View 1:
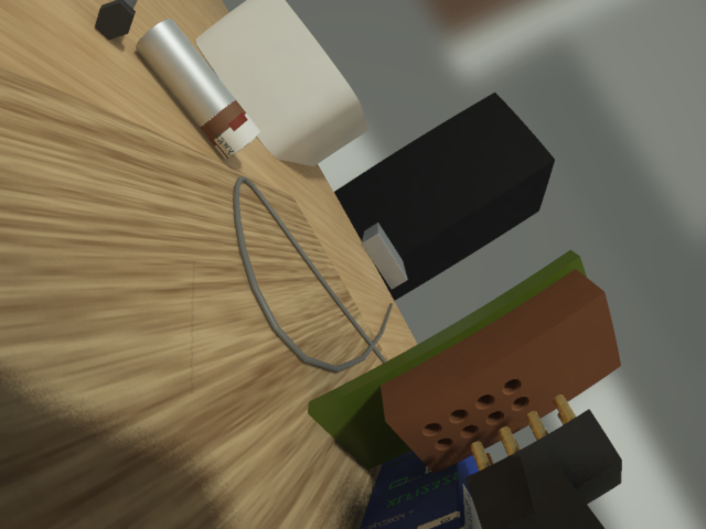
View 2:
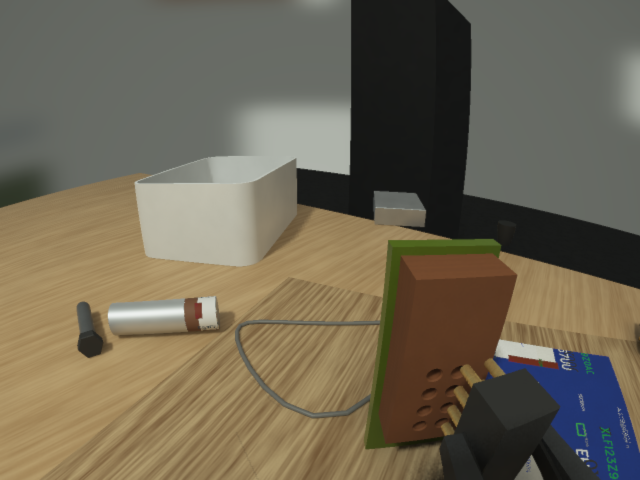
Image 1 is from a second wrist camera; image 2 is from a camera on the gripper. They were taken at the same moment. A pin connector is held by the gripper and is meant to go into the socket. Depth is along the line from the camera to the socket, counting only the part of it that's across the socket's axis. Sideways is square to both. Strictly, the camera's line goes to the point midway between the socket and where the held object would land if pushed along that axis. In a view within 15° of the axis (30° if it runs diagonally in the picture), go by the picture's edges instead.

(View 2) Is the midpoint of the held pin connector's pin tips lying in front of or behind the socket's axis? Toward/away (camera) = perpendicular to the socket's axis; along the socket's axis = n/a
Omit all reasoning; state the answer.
In front
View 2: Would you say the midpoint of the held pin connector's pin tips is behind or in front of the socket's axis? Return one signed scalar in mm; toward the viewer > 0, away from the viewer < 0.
5.6
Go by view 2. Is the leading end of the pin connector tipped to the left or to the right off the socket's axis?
Left
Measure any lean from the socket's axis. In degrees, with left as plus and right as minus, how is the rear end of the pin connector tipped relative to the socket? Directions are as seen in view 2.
-6°
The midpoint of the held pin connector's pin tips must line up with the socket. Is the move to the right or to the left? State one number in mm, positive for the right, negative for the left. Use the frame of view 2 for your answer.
-8.2
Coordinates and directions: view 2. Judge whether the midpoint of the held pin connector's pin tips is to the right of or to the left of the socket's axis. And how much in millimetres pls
Right, 8.2 mm
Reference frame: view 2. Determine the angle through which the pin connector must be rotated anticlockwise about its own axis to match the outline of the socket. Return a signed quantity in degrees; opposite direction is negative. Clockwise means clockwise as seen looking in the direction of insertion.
0
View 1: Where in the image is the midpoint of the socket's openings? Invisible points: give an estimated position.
[477, 417]
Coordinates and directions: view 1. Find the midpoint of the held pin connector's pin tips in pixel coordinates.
[520, 429]
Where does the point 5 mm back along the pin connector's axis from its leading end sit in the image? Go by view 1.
[527, 443]
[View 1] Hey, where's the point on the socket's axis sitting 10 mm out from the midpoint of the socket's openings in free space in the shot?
[487, 444]
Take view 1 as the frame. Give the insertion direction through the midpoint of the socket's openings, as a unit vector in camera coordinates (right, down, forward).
[-0.02, -0.39, 0.92]
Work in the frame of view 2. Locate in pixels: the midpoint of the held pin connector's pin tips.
[466, 396]
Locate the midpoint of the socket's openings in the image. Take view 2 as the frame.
[438, 401]
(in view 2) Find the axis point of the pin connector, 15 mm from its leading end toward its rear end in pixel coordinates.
[491, 432]
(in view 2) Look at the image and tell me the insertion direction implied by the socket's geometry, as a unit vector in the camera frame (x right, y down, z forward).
[-0.03, -0.36, 0.93]
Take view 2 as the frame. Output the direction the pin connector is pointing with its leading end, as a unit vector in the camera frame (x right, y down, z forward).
[-0.16, -0.35, 0.92]
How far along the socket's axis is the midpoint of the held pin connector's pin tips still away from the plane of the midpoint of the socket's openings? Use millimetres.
7.5 mm
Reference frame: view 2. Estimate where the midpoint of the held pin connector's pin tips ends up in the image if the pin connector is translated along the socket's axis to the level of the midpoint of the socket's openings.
[457, 379]
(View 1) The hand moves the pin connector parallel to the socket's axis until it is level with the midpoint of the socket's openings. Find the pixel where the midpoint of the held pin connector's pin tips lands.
[511, 410]
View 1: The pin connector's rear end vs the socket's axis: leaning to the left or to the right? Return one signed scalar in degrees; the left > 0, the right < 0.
-1
